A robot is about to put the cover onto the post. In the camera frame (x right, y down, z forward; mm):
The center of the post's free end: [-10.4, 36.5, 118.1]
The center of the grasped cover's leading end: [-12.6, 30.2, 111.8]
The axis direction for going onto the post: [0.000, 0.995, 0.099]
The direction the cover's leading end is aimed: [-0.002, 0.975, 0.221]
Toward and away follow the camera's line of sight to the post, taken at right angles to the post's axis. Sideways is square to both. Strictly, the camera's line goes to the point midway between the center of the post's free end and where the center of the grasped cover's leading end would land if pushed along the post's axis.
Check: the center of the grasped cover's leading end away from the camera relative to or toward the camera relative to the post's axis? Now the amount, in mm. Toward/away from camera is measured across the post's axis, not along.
5.4 mm toward
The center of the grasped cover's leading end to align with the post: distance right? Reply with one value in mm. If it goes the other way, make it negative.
2.8
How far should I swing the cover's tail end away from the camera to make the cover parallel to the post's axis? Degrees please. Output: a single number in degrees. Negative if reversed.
7
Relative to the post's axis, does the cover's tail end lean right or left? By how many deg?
1 degree left
